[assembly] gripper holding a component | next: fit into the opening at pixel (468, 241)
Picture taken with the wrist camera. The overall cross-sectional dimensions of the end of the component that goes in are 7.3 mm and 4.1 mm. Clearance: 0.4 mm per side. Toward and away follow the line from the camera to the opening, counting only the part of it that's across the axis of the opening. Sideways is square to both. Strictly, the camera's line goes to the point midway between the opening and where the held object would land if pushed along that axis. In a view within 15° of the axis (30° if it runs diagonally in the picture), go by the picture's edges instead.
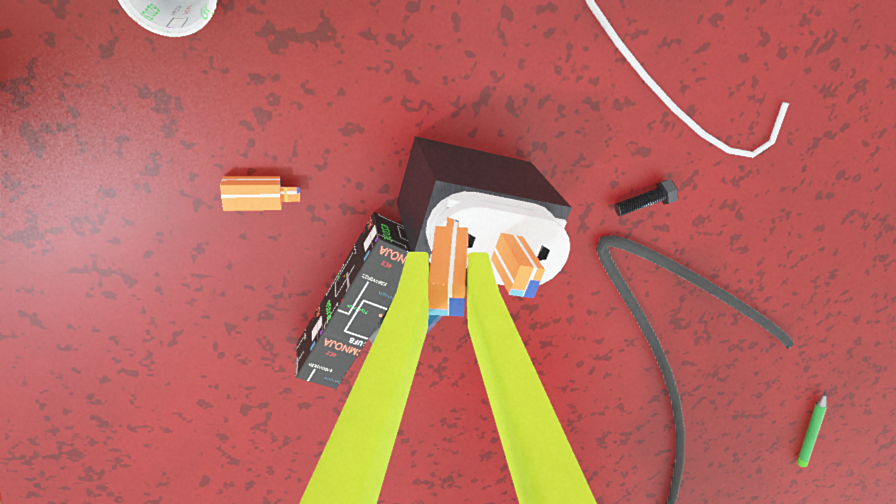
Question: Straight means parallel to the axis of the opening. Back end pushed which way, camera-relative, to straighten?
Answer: Toward the camera.
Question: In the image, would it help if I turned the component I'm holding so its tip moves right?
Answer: No
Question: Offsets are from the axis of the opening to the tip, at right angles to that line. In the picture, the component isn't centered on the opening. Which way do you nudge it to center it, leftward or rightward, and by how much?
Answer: Rightward, 3 mm
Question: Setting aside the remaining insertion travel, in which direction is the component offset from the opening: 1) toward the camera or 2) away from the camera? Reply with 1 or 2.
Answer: 1
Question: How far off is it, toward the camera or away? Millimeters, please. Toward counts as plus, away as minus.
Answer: +27 mm
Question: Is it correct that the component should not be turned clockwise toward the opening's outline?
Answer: No
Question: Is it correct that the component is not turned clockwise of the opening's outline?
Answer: Yes
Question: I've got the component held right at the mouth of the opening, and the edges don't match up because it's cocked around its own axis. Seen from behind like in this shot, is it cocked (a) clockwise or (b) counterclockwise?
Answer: b
